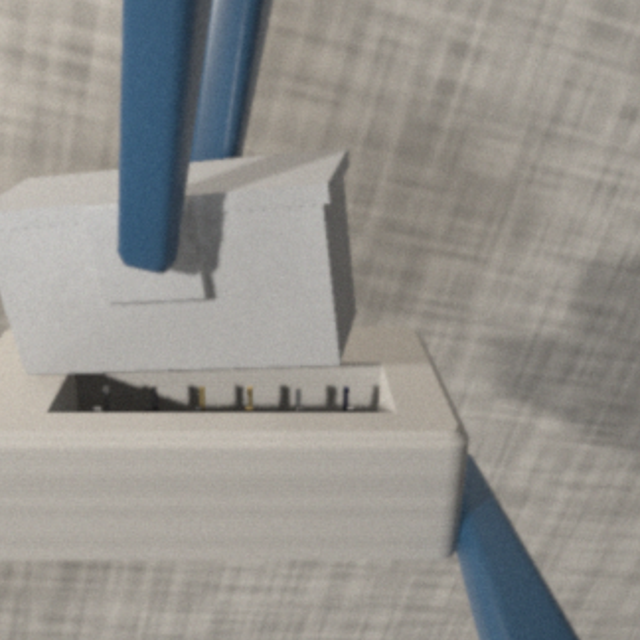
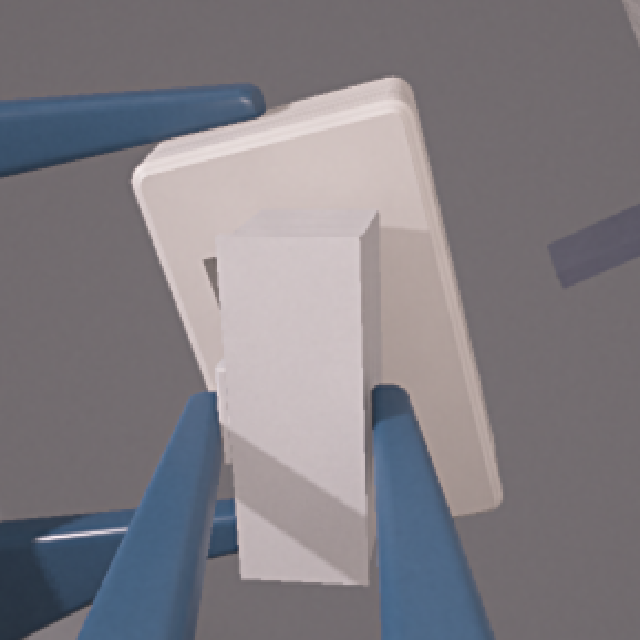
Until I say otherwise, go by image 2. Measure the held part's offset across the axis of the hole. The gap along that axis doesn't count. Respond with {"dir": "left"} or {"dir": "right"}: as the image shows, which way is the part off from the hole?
{"dir": "right"}
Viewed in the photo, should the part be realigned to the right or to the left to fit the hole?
Left
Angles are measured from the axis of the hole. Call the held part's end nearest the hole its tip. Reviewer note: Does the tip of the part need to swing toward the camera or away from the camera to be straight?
The tip needs to swing 6° toward the camera.
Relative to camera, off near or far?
Near
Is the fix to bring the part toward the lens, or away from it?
Away from the lens, 5.7 mm.
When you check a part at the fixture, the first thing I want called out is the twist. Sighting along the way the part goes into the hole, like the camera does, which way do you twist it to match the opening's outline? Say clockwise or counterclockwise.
counterclockwise
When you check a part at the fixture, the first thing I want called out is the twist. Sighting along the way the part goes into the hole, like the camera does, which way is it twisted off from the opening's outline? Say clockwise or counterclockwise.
clockwise
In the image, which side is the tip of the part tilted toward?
Right
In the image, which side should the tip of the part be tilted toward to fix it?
Left
